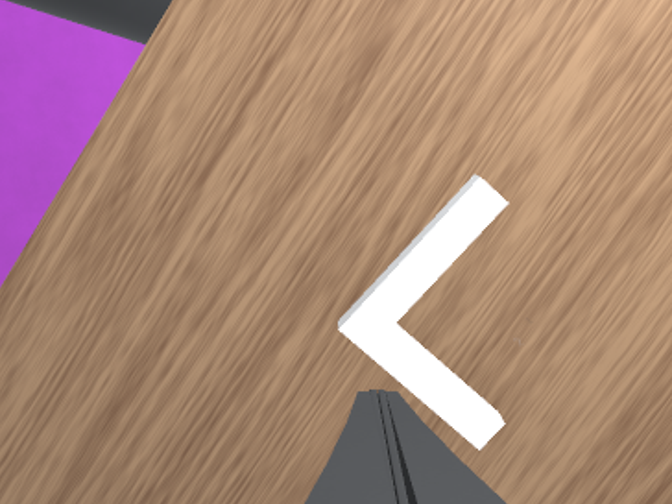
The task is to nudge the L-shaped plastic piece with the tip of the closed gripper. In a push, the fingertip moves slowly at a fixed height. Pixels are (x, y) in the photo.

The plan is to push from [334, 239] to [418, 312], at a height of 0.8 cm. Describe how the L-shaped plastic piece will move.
It slides along with almost no turn.
